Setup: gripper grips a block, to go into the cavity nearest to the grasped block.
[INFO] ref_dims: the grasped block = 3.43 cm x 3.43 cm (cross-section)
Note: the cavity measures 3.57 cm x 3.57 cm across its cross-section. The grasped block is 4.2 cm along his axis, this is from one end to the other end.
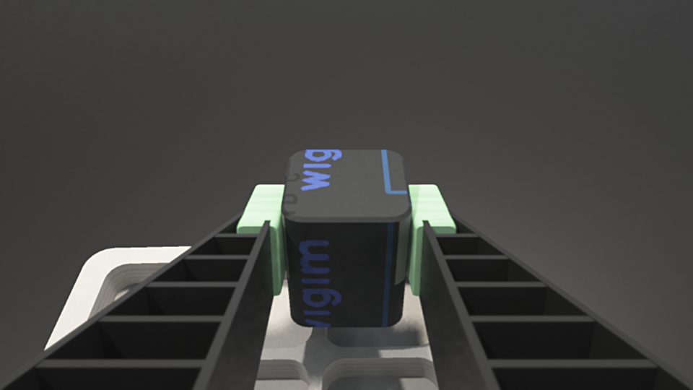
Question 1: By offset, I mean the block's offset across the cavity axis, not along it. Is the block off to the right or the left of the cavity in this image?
The left

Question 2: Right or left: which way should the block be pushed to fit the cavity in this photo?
It should be pushed to the right.

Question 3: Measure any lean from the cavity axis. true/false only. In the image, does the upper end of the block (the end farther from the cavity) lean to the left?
false

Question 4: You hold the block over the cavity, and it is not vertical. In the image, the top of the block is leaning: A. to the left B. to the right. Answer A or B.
B

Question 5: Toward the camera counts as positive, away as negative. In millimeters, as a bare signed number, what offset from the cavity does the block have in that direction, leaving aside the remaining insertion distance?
1.4

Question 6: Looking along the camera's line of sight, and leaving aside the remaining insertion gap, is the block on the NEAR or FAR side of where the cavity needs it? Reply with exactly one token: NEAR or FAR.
NEAR

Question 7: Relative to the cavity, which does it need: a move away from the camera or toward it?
away

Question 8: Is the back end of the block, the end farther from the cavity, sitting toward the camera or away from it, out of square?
Away from it

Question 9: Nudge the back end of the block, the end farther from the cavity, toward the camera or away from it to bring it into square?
Toward the camera
